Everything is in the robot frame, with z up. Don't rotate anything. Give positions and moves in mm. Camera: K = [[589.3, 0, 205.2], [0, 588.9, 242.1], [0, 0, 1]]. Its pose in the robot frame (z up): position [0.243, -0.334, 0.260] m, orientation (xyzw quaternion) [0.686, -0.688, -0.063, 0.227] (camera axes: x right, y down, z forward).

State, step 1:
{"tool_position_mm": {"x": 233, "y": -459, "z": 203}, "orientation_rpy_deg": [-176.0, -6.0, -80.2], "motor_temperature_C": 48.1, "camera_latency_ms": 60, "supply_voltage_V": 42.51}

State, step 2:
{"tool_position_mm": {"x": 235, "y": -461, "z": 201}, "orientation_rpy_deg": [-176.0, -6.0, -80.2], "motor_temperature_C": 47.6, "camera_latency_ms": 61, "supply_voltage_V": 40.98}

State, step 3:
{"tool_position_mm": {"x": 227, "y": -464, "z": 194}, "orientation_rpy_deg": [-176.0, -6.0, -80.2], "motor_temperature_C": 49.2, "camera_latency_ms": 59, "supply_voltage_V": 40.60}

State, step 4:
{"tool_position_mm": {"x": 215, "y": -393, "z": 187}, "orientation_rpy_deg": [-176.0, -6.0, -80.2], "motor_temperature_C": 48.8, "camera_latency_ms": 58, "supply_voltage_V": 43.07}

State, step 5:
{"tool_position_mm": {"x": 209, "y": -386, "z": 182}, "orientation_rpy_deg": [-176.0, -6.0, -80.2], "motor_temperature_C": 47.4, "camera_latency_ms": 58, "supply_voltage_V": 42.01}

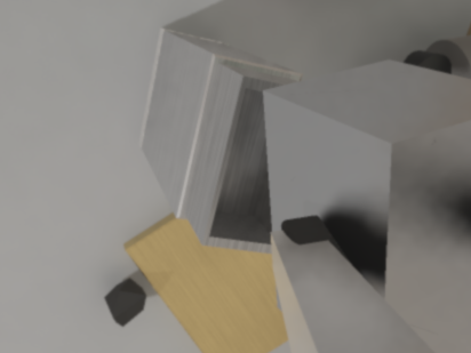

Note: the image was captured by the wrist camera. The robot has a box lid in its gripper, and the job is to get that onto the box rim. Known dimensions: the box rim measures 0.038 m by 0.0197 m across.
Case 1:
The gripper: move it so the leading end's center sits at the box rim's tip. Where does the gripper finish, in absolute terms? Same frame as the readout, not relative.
{"x": 206, "y": -381, "z": 160}
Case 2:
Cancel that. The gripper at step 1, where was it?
{"x": 233, "y": -459, "z": 203}
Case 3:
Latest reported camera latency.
58 ms
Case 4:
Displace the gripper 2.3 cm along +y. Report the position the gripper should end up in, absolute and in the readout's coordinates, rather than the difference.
{"x": 209, "y": -363, "z": 182}
